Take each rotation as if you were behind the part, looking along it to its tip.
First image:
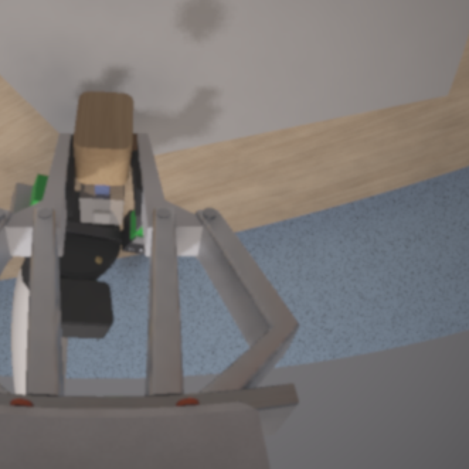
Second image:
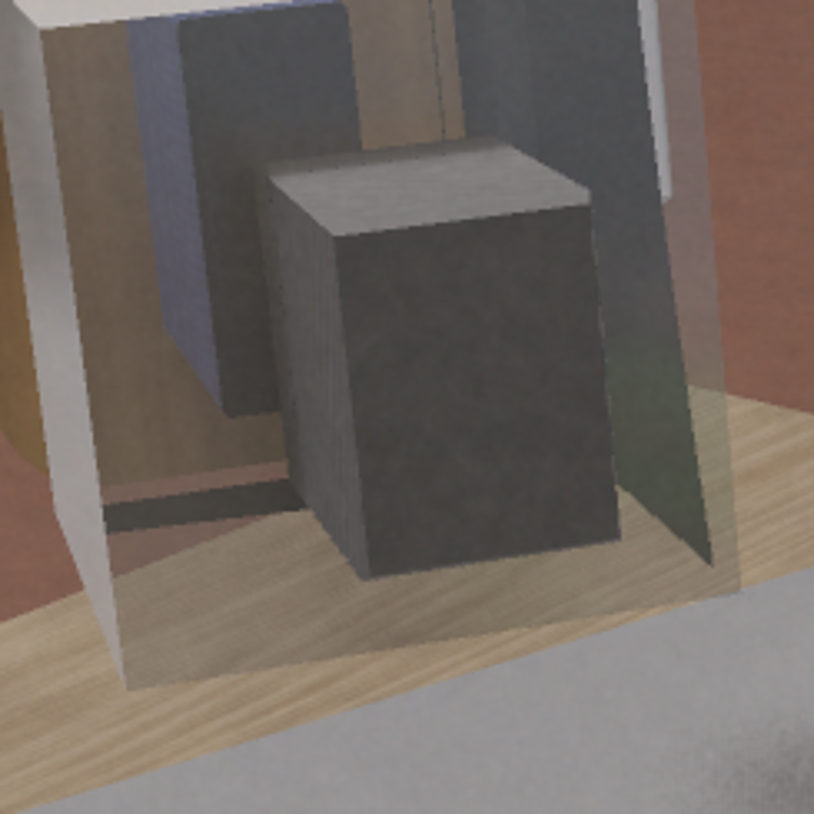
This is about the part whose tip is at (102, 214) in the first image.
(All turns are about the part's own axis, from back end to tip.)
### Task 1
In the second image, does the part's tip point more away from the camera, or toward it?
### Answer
toward
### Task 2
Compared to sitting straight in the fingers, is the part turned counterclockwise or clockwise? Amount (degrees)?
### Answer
clockwise, 4 degrees
